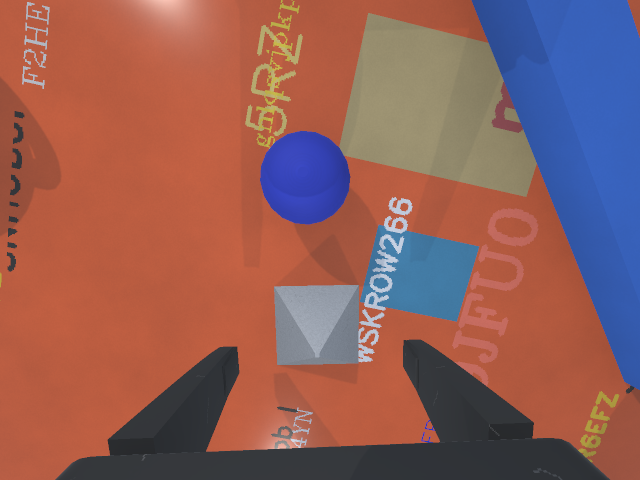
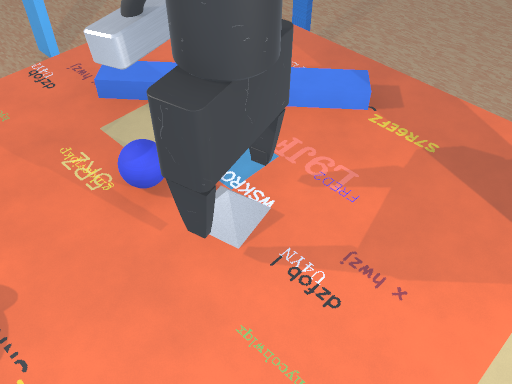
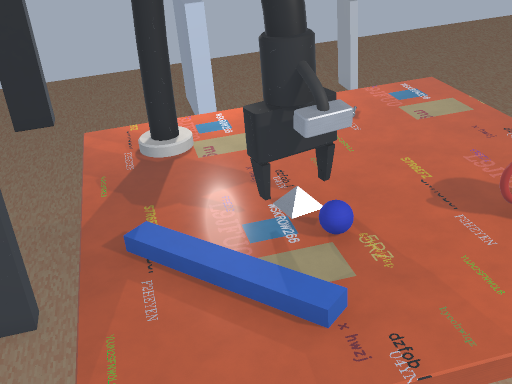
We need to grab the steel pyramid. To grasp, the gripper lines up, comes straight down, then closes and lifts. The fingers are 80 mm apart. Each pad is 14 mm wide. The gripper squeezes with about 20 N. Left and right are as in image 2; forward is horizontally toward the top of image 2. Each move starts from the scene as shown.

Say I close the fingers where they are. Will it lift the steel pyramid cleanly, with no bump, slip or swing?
No.

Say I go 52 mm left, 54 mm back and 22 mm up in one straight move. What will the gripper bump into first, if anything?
Nothing

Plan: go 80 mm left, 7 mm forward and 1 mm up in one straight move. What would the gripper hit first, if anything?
The ball

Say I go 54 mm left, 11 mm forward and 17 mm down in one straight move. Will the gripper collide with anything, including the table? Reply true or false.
false

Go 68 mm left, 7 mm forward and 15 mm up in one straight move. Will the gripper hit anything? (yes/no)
no
